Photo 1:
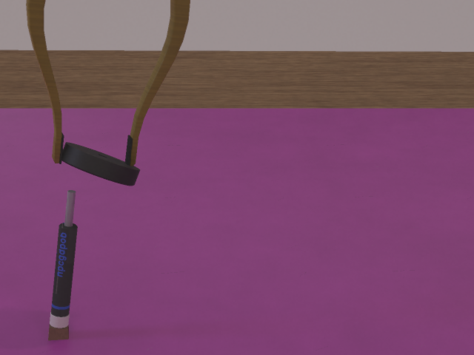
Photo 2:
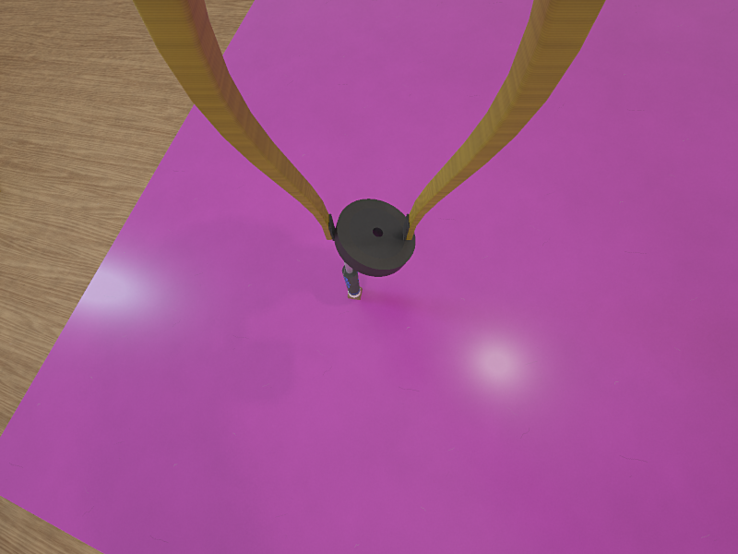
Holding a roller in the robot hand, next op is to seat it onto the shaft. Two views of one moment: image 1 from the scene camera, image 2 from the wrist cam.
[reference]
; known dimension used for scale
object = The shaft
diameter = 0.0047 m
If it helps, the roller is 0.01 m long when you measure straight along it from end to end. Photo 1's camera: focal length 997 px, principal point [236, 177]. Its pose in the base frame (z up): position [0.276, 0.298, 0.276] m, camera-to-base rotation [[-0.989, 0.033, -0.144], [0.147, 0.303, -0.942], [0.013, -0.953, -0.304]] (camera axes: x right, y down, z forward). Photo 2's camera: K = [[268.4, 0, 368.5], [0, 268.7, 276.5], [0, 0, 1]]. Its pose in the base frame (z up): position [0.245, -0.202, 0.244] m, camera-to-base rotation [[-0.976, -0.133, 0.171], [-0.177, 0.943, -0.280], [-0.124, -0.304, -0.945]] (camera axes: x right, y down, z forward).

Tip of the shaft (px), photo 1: [71, 191]
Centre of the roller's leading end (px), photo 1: [97, 172]
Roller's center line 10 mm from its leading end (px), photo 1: [102, 156]
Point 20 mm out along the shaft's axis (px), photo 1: [74, 158]
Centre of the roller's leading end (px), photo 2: [372, 241]
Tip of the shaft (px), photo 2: [347, 259]
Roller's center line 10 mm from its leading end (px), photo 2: [377, 232]
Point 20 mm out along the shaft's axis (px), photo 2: [344, 247]
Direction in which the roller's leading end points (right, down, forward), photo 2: [-0.29, 0.40, 0.87]
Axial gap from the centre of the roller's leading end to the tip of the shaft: 9.5 mm
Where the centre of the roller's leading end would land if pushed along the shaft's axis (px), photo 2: [372, 247]
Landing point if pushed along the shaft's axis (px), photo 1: [95, 187]

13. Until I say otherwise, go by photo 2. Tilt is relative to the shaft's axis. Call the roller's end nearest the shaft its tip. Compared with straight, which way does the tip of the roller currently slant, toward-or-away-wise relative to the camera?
Toward the camera

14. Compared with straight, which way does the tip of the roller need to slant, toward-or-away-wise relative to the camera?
Away from the camera

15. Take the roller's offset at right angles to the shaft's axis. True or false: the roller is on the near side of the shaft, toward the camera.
False

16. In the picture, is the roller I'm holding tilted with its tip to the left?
Yes

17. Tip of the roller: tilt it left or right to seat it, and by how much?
Right by 17.3°

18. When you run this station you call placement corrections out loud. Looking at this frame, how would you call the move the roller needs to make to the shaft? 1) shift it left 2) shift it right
1

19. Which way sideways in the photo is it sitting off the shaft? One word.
right

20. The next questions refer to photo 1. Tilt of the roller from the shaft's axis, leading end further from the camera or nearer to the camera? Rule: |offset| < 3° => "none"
Nearer

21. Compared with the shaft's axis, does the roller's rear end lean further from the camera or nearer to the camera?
Further
